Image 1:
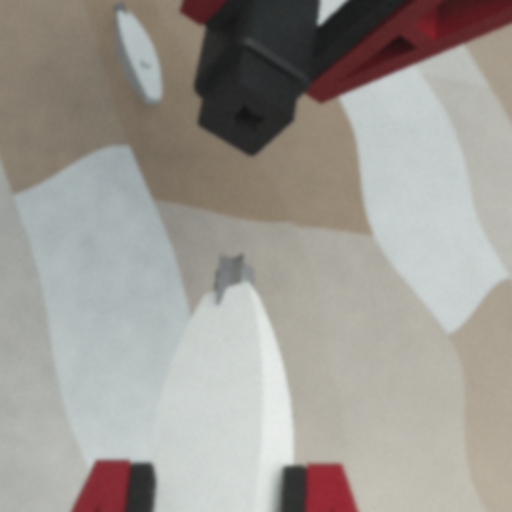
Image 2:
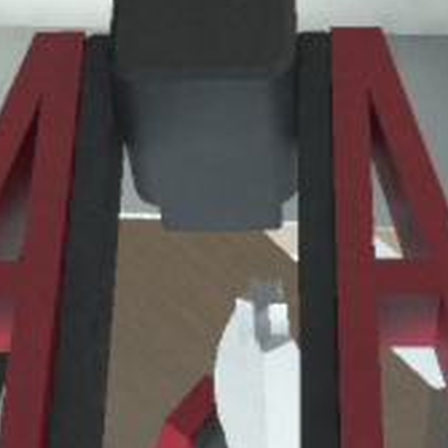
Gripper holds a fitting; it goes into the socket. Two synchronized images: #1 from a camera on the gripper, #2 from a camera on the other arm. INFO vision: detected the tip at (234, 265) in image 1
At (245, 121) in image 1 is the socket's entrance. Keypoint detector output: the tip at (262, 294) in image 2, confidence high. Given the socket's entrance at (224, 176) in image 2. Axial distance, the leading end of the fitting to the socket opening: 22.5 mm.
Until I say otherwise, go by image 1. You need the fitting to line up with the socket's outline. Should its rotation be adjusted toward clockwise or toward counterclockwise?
It should be adjusted toward counterclockwise.

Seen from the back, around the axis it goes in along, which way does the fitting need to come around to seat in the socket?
Counterclockwise

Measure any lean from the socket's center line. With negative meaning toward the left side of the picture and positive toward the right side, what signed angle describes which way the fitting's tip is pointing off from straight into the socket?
-4°

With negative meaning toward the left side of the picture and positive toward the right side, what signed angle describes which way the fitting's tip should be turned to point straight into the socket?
+4°

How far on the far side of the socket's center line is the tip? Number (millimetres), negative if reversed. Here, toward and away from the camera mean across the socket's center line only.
1.6

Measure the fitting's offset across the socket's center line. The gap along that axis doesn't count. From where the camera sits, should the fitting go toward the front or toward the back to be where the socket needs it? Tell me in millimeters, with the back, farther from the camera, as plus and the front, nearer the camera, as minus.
-1.6 mm

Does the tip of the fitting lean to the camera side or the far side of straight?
It leans to the far side, by 6°.

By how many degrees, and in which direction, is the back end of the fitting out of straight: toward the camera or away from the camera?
6°, toward the camera
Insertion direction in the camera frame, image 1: [0.13, -0.85, 0.51]
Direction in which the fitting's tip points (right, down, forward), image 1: [0.05, -0.80, 0.59]
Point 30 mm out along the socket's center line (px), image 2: (243, 335)
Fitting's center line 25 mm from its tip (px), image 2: (273, 428)
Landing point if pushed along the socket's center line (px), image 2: (250, 169)
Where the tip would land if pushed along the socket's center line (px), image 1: (255, 131)
